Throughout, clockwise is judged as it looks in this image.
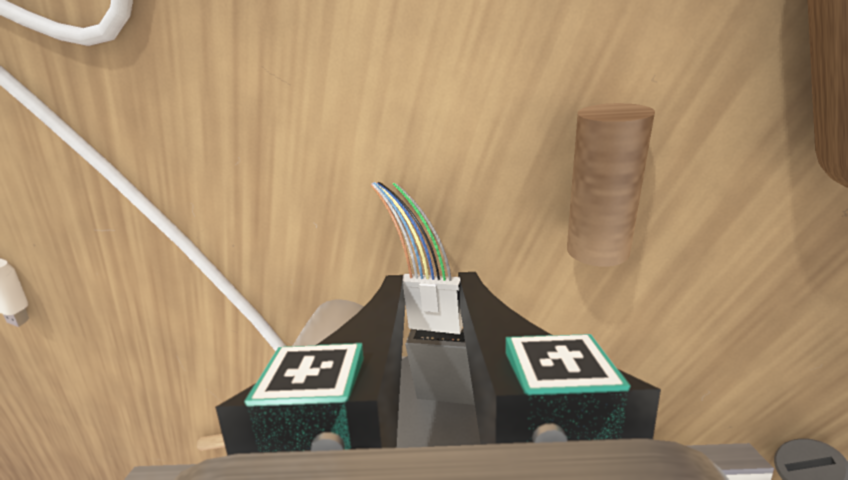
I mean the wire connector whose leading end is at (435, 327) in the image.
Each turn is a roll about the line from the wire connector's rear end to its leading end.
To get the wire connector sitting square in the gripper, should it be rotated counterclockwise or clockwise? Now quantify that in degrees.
counterclockwise, 18°

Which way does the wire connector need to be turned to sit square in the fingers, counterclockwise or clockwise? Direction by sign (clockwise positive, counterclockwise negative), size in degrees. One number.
-18
